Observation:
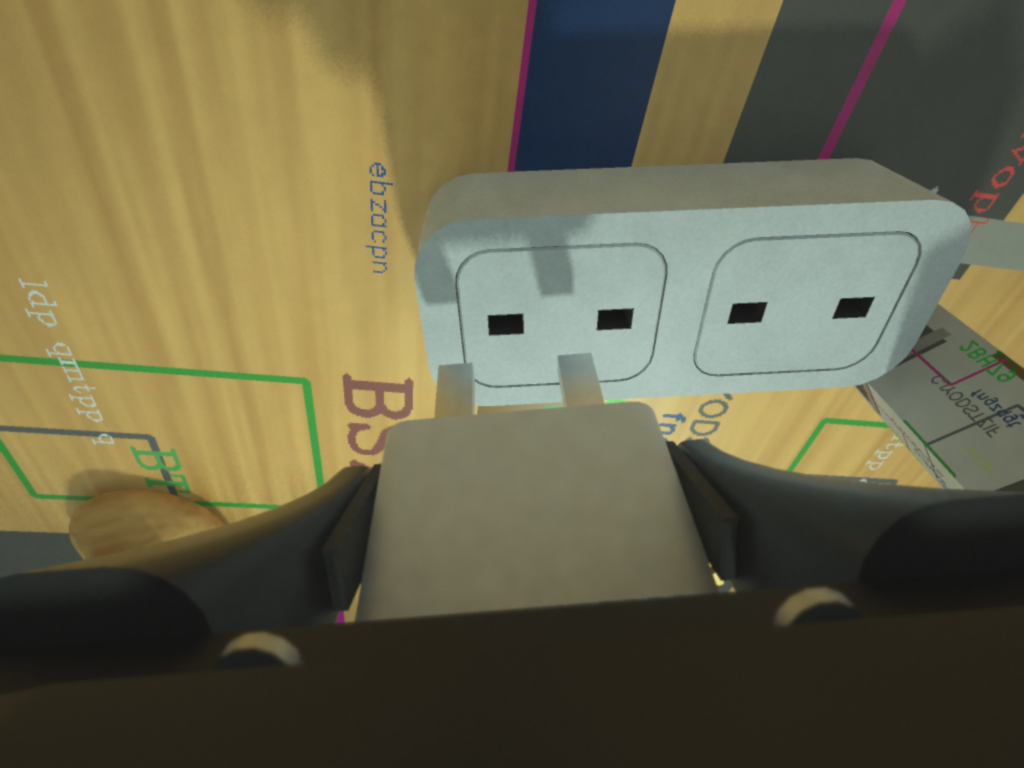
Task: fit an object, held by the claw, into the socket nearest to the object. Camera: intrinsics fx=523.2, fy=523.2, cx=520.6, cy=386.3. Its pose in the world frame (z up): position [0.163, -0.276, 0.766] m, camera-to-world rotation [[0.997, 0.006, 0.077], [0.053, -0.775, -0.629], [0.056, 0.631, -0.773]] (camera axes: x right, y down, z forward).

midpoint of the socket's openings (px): [560, 322]
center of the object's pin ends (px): [515, 365]
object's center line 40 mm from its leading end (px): [532, 559]
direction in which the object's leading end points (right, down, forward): [-0.07, -0.67, 0.74]
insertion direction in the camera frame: [-0.06, -0.63, 0.77]
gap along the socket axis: 0.0104 m
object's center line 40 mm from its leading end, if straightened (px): [530, 551]
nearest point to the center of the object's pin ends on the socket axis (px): [567, 352]
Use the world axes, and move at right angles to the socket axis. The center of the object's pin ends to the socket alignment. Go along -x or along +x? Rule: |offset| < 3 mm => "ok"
+x
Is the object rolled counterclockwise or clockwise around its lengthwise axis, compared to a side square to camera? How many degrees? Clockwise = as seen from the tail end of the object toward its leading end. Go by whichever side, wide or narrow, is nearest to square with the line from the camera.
0 deg
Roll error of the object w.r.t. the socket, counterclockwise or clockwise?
counterclockwise
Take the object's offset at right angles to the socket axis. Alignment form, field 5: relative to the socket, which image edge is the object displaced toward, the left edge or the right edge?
Left edge
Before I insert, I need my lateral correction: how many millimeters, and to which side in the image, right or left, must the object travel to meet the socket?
9.9 mm, right
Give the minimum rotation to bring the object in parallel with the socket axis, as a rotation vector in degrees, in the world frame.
[-3, -1, 0]
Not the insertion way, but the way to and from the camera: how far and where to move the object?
1.3 mm closer to the camera
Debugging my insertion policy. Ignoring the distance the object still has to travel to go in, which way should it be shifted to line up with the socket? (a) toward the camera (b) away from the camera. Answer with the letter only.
a
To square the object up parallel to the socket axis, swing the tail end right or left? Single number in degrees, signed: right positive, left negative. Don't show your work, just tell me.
0
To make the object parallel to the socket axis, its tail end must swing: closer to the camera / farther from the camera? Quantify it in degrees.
closer, 3 deg
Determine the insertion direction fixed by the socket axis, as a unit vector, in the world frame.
[0.00, 0.00, -1.00]
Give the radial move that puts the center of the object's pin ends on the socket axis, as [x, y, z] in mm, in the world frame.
[9.5, 3.2, 0.0]
